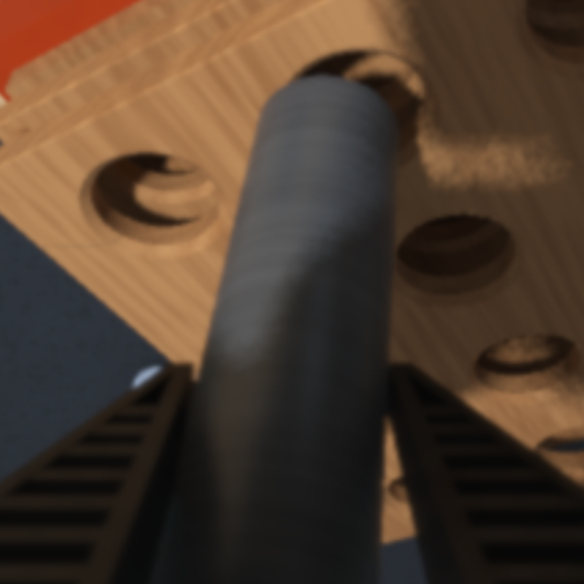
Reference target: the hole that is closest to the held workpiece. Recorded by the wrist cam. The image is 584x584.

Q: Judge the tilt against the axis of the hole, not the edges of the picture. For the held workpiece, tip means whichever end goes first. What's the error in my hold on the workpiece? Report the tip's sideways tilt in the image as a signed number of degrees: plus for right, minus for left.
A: 7°
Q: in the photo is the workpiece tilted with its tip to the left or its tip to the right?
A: right
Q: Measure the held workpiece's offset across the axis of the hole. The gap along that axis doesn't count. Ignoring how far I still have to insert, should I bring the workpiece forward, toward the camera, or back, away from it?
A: I should bring it back.
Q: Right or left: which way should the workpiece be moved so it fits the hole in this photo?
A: right
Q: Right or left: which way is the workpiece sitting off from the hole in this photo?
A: left
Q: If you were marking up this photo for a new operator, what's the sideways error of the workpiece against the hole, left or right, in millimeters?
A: Left, 6 mm
